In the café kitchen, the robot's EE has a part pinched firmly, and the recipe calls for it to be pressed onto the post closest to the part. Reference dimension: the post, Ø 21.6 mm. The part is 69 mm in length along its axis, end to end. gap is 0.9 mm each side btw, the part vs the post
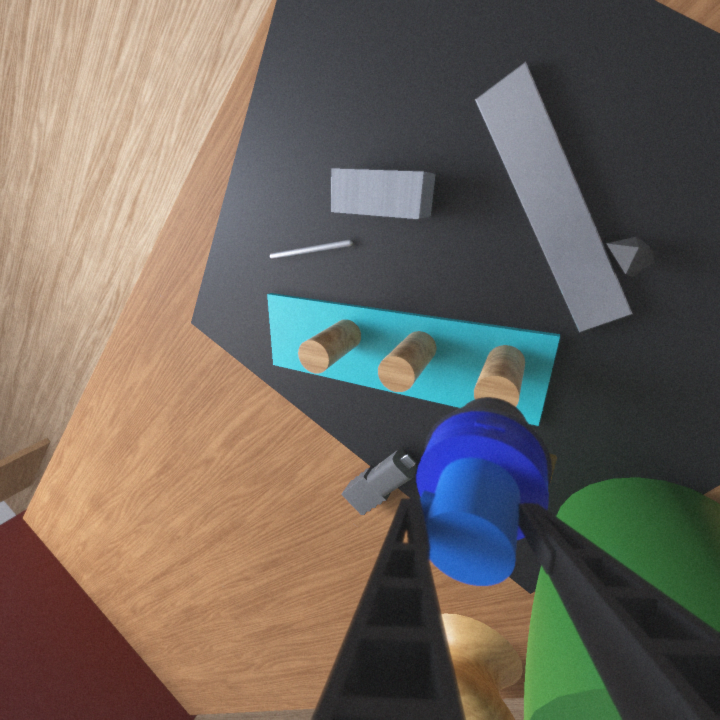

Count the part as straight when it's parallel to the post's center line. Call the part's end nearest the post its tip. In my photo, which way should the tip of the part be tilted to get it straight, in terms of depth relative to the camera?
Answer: Toward the camera
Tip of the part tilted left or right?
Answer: Left
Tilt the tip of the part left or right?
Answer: Right
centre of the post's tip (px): [495, 395]
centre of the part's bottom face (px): [491, 428]
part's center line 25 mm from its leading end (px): [484, 460]
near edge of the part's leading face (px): [499, 398]
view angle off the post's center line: 27°
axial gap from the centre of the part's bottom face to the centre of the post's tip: 32 mm
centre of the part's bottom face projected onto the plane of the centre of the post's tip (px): [499, 395]
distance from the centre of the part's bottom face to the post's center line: 2 mm
